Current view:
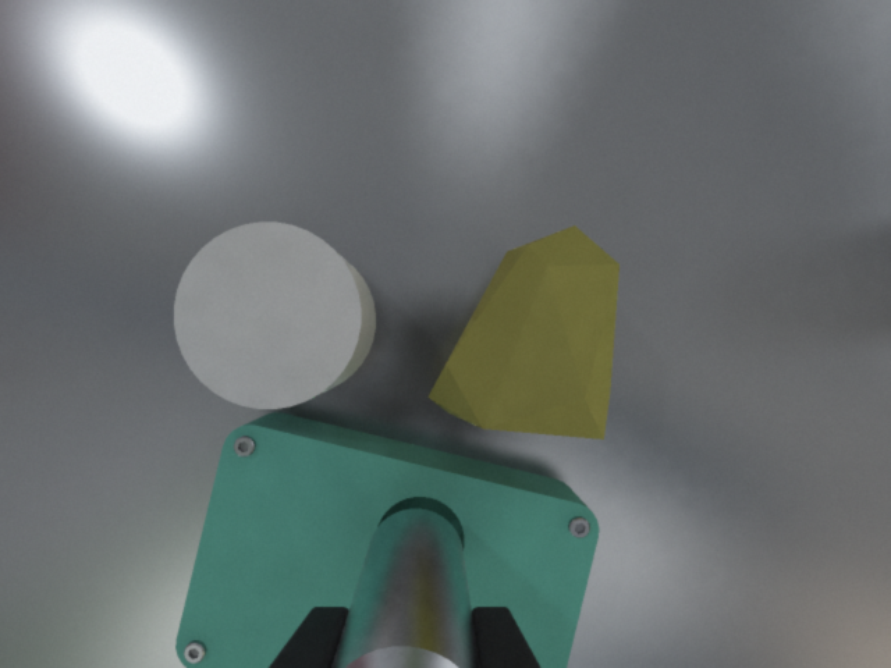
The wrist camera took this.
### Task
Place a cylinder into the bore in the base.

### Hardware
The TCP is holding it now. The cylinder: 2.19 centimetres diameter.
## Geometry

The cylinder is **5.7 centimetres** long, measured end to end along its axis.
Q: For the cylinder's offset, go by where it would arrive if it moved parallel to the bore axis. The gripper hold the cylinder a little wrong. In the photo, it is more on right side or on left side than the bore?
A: Left side

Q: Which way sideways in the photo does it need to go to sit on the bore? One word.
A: right

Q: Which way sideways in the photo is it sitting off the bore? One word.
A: left
